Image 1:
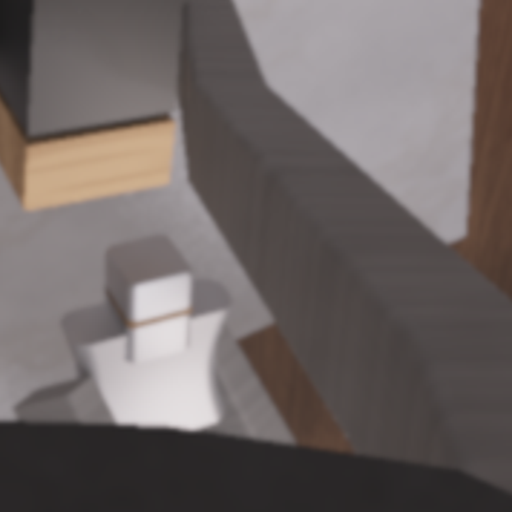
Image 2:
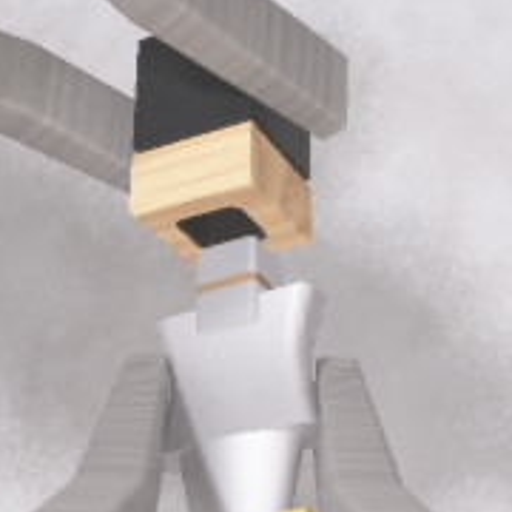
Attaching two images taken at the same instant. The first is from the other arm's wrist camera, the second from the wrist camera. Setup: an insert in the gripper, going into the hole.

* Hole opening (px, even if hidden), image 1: (70, 156)
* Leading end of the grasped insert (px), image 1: (149, 258)
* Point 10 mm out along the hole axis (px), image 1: (65, 238)
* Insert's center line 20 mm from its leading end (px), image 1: (143, 415)
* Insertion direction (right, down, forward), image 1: [0.06, -0.89, -0.46]
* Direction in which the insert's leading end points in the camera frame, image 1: [0.01, -0.90, -0.43]
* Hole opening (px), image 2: (221, 230)
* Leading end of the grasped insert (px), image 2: (240, 259)
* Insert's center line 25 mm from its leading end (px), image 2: (241, 490)
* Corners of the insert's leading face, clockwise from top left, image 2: (193, 251), (255, 233), (286, 266), (225, 283)
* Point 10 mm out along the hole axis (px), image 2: (220, 312)
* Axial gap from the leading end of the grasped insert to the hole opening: 8.6 mm
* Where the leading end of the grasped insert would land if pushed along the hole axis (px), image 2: (241, 185)
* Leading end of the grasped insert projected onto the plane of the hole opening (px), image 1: (156, 187)
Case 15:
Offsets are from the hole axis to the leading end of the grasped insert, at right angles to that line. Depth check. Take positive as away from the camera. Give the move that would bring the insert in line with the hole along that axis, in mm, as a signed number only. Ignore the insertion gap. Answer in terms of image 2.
+9.0
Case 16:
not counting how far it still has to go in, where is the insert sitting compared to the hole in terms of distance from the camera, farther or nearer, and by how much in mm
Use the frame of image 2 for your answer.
nearer, 9.0 mm
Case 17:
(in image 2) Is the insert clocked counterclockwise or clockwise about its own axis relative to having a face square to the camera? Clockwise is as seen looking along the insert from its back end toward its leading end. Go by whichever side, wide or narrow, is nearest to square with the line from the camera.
Counterclockwise
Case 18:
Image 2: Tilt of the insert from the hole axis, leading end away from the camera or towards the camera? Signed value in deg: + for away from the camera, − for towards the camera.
3.2
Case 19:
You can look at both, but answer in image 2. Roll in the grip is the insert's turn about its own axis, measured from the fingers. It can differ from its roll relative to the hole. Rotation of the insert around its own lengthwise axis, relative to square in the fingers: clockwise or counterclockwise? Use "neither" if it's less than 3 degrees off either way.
Counterclockwise
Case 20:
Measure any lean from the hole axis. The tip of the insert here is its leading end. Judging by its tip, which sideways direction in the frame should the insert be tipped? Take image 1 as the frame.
Right
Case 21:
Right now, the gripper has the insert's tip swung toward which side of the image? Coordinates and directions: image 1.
Left
